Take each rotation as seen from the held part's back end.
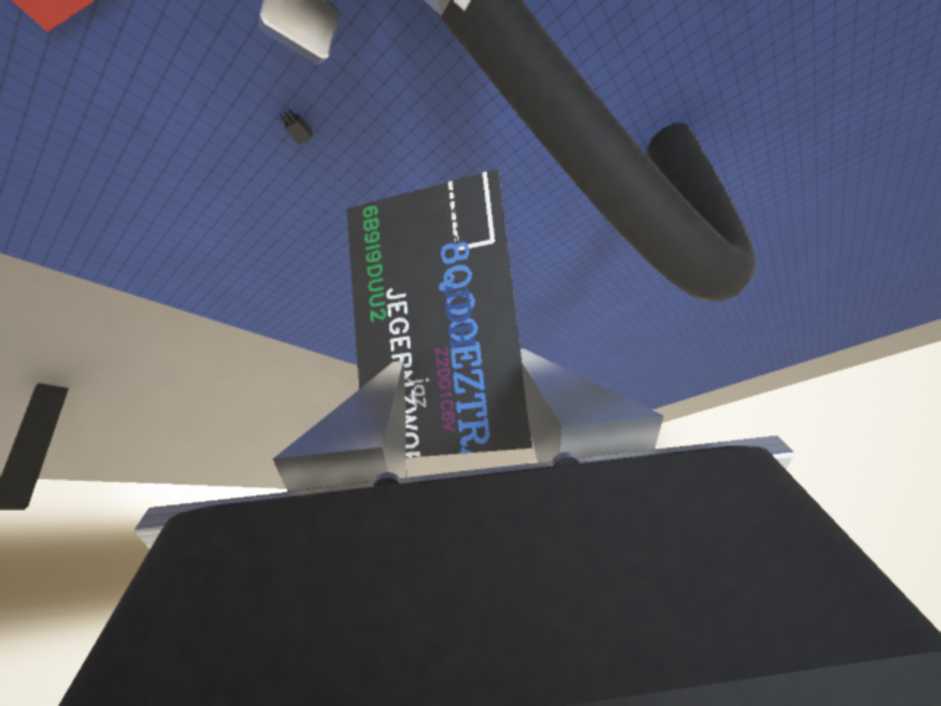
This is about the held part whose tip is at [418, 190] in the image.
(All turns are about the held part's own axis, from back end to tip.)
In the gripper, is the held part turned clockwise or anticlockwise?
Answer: Anticlockwise
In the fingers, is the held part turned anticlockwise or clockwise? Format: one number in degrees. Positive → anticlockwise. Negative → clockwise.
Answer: 18
